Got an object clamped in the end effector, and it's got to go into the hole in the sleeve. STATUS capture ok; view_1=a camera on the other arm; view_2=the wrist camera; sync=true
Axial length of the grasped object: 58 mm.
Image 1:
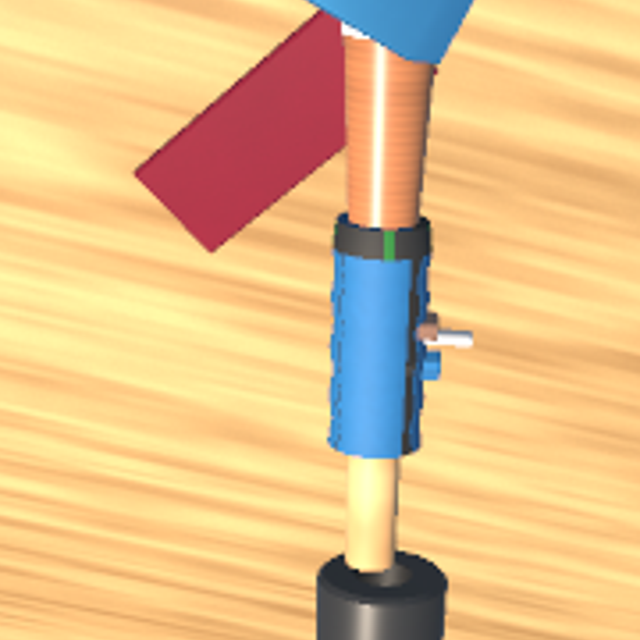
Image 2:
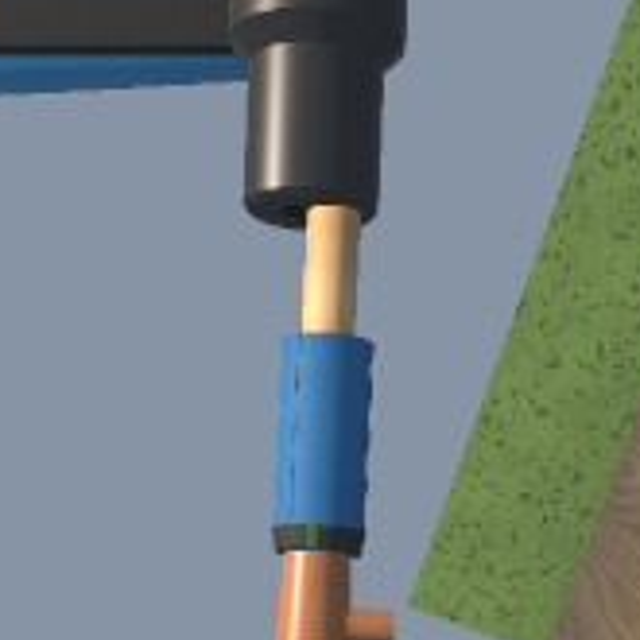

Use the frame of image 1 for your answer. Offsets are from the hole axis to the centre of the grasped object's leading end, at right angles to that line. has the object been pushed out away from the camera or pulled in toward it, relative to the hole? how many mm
pushed out away from the camera, 2 mm
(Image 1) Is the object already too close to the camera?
No
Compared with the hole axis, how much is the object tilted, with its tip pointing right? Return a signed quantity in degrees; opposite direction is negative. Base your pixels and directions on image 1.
0
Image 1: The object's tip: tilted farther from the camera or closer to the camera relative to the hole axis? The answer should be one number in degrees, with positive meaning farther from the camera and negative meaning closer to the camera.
1
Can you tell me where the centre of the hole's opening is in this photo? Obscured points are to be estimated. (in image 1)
(382, 573)
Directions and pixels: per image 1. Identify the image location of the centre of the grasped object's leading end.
(369, 560)
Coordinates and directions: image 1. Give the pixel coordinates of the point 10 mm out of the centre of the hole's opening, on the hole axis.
(389, 444)
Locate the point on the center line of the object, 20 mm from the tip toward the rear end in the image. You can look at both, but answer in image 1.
(380, 292)
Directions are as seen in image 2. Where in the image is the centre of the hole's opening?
(310, 213)
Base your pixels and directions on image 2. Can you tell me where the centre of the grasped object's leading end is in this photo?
(334, 213)
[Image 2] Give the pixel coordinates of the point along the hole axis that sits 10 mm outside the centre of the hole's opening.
(305, 351)
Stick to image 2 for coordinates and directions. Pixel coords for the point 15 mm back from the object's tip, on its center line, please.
(324, 420)
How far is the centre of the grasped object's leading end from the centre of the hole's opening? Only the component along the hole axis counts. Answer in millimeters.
0 mm
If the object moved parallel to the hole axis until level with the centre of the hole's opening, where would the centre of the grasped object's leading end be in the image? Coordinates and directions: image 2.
(334, 210)
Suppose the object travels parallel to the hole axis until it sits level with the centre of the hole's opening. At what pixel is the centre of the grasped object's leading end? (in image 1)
(369, 562)
